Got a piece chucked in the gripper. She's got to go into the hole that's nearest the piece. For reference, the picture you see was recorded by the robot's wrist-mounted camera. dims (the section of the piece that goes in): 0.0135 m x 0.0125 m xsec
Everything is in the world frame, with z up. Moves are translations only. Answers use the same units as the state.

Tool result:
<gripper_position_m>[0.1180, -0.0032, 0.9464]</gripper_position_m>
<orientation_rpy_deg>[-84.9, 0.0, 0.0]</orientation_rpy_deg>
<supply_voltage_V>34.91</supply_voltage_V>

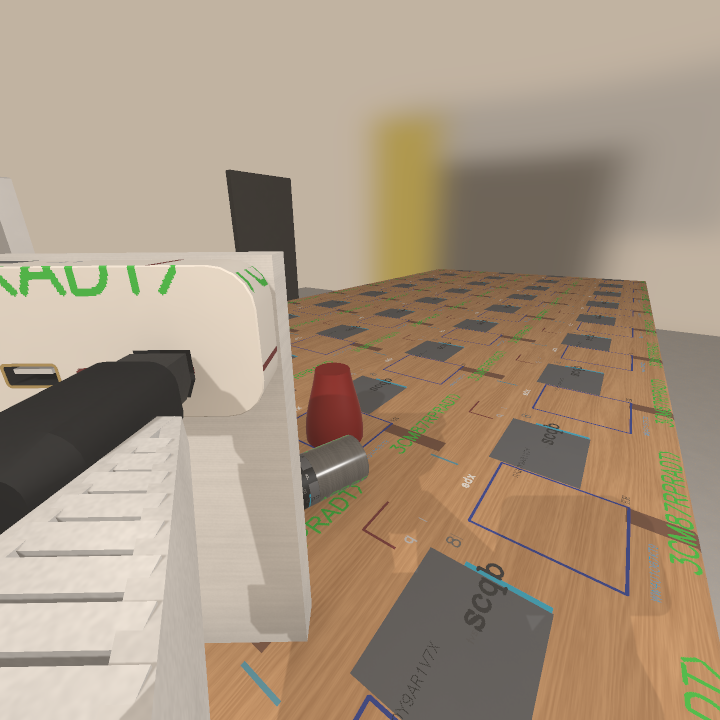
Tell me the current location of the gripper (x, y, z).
[0.1180, -0.0032, 0.9464]

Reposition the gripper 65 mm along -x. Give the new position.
[0.0530, -0.0032, 0.9464]
